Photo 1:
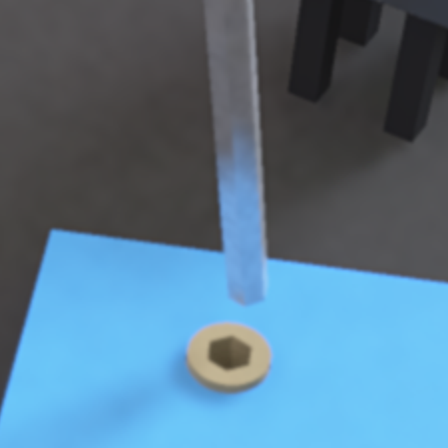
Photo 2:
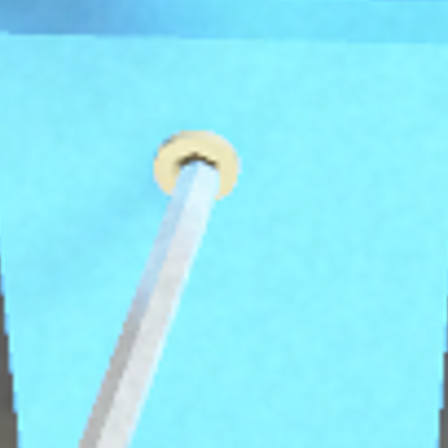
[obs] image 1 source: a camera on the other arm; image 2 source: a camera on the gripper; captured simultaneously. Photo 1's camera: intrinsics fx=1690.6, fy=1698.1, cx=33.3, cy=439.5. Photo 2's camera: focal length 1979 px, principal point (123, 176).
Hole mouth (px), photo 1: (229, 353)
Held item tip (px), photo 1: (248, 293)
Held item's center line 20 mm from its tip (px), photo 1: (236, 120)
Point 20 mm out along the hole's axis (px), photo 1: (249, 191)
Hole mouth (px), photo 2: (195, 171)
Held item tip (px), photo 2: (200, 176)
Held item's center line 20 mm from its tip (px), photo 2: (146, 327)
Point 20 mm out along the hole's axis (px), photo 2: (175, 319)
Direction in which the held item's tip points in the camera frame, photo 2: [0.25, -0.61, 0.75]
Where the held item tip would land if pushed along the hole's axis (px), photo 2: (205, 144)
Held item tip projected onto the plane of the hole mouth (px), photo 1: (243, 329)
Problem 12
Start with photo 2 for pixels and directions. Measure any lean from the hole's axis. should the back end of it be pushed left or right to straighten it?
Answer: right
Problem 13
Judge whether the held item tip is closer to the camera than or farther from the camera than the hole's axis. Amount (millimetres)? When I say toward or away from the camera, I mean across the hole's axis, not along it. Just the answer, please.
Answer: 3.3 mm closer
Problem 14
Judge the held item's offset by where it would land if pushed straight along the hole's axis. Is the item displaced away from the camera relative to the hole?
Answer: No
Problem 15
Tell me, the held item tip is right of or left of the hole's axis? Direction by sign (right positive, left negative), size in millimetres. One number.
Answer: 0.5
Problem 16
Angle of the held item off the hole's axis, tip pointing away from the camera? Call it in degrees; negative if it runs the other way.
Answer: -1
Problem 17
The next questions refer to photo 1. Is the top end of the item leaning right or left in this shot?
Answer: Left.
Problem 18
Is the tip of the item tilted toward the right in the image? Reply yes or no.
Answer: yes
